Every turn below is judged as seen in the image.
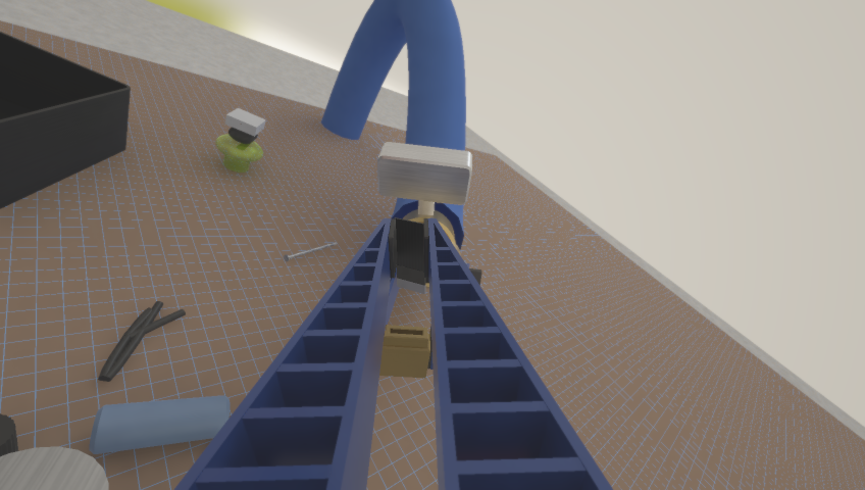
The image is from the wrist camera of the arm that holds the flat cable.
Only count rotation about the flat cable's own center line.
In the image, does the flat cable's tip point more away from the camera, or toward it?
away

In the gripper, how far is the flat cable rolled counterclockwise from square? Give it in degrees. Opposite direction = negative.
-27

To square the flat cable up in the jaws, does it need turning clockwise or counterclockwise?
counterclockwise
